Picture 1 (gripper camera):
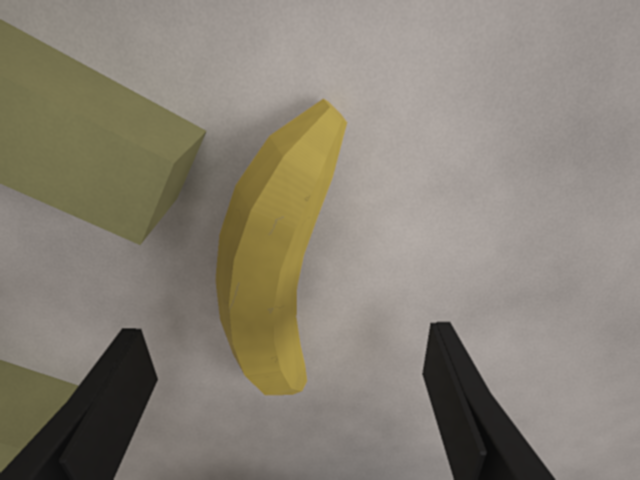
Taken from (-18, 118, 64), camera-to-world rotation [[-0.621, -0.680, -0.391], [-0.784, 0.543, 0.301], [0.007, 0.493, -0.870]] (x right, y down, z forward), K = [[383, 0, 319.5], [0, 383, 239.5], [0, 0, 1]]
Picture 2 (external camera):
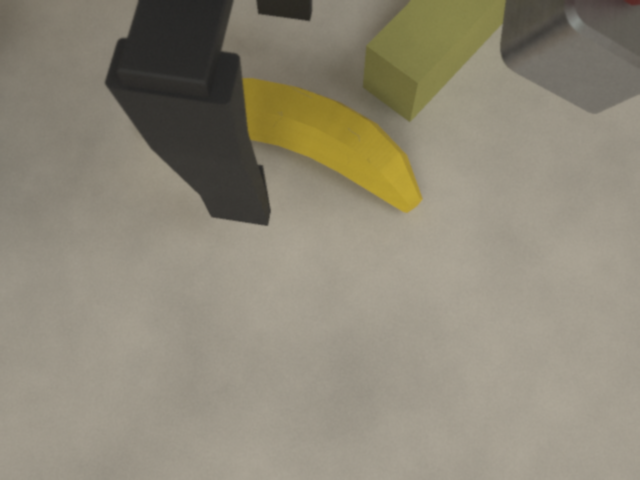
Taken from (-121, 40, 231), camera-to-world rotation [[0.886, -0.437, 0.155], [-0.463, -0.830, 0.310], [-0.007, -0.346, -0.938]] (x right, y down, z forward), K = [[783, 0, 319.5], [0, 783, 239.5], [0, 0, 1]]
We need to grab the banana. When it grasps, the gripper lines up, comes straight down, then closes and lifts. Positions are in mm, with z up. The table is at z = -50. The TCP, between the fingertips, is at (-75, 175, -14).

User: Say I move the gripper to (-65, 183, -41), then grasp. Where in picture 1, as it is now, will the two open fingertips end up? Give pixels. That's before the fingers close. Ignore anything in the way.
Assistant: (141, 286) and (369, 282)

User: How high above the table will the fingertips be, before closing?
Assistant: 9 mm

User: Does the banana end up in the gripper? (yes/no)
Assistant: yes

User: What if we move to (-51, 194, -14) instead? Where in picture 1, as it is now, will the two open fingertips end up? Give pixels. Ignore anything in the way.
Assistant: (32, 335) and (317, 329)

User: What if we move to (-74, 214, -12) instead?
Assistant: (63, 415) and (315, 410)

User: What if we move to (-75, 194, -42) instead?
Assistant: (145, 319) and (360, 315)
